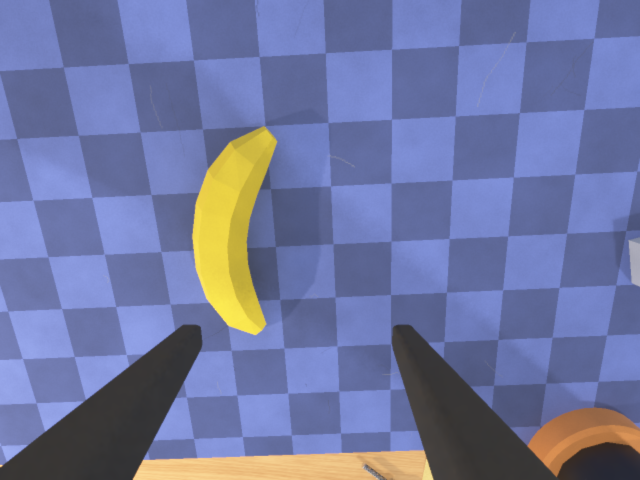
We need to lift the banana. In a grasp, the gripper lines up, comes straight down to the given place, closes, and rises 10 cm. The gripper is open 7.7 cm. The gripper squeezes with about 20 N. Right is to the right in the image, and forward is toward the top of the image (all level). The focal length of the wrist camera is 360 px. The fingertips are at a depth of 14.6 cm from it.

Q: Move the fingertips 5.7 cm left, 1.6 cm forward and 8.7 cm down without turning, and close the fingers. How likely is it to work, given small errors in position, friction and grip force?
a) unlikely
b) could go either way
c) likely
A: c

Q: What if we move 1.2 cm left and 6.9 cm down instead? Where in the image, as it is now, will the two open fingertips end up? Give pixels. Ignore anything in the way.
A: (218, 274) and (349, 274)

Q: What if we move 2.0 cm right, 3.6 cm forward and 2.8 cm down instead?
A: (259, 232) and (430, 232)

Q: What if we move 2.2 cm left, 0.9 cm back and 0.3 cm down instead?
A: (153, 350) and (337, 351)
